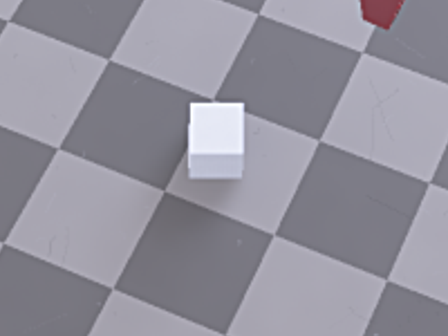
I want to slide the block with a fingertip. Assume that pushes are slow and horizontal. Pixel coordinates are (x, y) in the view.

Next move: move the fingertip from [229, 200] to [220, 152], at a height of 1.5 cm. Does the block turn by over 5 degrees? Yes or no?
No
